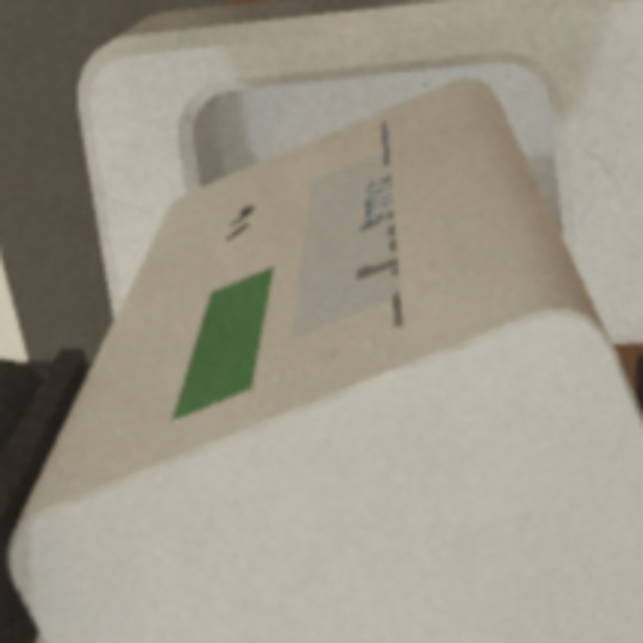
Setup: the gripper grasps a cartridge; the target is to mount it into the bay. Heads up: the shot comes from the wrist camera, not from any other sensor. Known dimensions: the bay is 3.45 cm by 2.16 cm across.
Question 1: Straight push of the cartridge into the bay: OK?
No. Swing the cartridge's back end 5.3° to the left and 3.0° away from the viewer, pivoting on its tip. Roll it 16.3° clockwise, as seen from its back end. Then push it straight in.
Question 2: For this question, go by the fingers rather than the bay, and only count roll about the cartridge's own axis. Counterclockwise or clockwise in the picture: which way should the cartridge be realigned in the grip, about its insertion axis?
clockwise
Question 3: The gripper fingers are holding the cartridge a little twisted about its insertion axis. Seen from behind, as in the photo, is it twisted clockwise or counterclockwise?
Counterclockwise
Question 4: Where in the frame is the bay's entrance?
x=375, y=189
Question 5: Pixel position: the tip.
x=359, y=231
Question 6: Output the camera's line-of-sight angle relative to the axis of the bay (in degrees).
16.9°
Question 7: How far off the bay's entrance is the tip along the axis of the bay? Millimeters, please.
12.8 mm
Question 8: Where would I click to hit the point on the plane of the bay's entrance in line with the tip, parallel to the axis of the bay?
x=373, y=191
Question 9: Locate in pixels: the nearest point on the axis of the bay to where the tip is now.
x=360, y=230
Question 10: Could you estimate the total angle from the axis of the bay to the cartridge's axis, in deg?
6.1°
